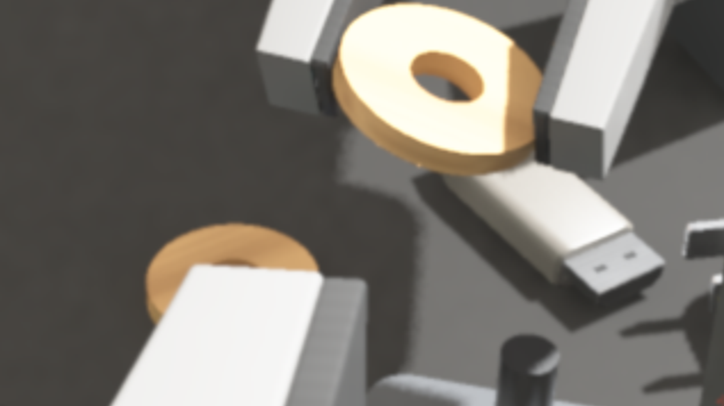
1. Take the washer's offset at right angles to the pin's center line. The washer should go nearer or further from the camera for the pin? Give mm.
Nearer, 3.9 mm.
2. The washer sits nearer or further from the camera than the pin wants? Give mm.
Further, 3.9 mm.
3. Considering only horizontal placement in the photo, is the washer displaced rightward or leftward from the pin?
It's displaced leftward.
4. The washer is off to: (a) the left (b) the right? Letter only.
a
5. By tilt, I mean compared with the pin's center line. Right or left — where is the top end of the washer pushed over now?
It is pushed over to the right.
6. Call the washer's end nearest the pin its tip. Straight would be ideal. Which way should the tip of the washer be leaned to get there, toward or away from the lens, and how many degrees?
Toward the lens, 2°
